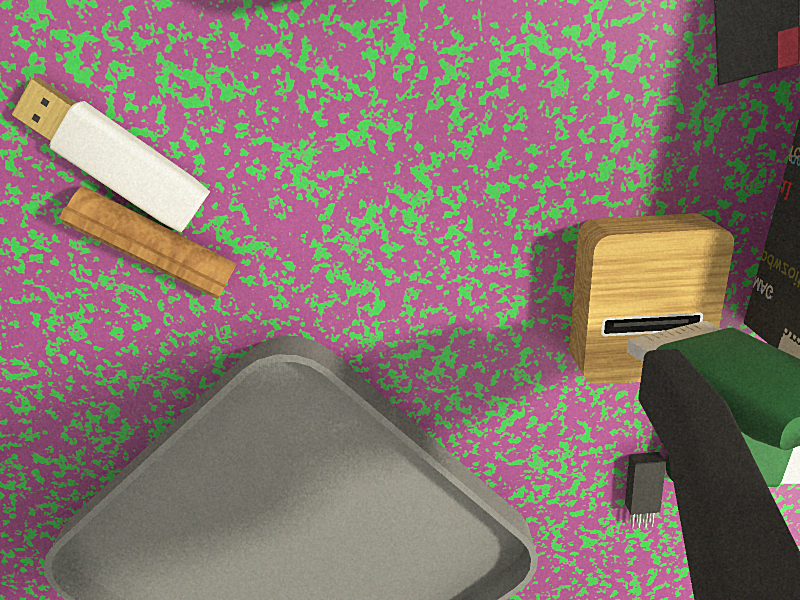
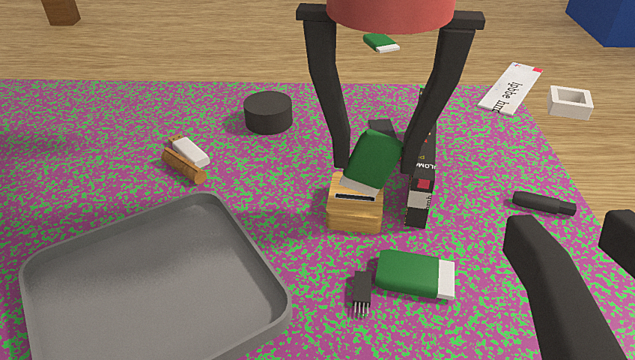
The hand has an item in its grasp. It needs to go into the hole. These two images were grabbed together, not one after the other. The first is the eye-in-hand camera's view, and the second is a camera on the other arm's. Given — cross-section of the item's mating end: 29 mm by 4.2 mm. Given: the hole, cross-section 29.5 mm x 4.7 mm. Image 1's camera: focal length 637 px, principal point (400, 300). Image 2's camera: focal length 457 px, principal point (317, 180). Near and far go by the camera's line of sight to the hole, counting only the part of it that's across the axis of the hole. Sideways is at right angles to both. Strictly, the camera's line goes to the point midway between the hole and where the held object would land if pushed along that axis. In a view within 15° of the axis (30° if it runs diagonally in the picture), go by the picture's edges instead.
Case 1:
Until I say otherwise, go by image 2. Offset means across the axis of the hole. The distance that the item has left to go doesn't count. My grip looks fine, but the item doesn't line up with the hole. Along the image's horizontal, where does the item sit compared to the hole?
To the right of it.
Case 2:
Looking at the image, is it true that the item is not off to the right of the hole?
No
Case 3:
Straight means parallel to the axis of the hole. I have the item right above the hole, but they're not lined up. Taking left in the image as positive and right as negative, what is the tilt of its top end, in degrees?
-19.2°
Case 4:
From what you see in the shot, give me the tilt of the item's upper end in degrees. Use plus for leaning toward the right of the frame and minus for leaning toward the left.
19.2°
